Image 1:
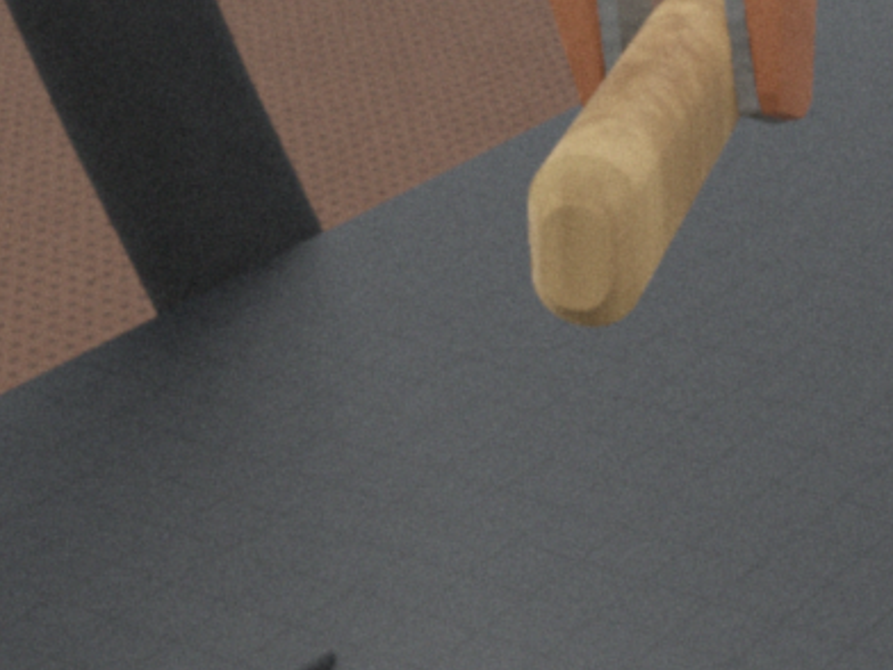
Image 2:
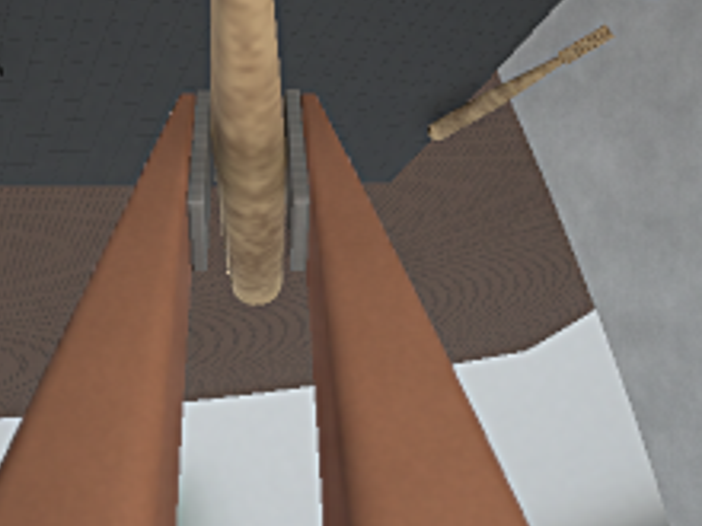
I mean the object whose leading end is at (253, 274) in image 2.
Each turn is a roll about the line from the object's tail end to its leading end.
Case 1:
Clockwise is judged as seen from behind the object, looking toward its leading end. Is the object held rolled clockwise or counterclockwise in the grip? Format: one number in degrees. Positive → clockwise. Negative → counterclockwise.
-12
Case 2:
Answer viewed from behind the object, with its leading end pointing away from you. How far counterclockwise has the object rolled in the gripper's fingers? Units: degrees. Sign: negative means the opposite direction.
12
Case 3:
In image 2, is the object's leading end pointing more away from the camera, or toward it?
Away
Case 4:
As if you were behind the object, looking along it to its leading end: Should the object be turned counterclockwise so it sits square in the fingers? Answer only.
No
